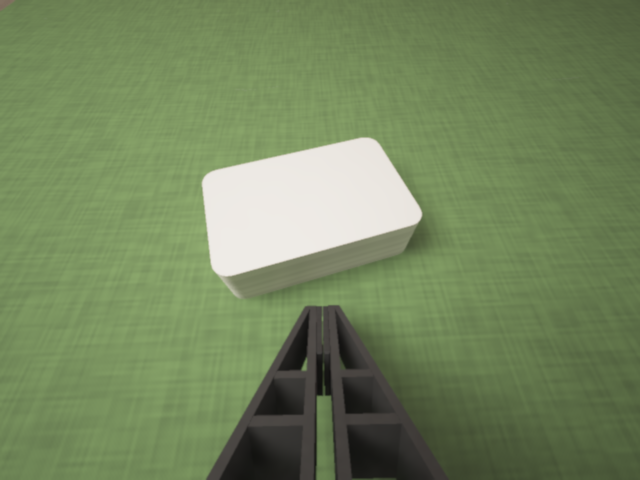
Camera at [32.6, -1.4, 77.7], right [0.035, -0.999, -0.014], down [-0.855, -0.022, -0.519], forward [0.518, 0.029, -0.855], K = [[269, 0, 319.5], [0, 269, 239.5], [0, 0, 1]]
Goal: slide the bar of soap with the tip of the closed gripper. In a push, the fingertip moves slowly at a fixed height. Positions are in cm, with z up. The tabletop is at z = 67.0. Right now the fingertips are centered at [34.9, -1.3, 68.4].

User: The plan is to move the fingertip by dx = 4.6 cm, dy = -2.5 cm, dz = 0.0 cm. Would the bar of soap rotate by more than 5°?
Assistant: Yes.
